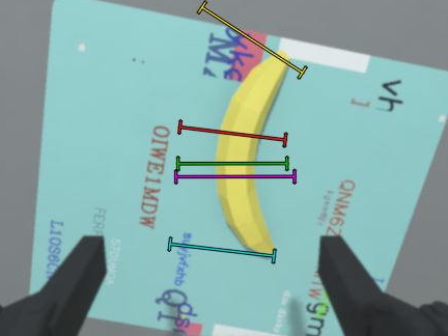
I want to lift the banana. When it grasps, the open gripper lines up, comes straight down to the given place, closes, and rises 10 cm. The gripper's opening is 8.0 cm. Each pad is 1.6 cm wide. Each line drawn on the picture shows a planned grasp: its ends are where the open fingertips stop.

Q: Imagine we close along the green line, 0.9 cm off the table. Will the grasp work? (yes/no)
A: yes
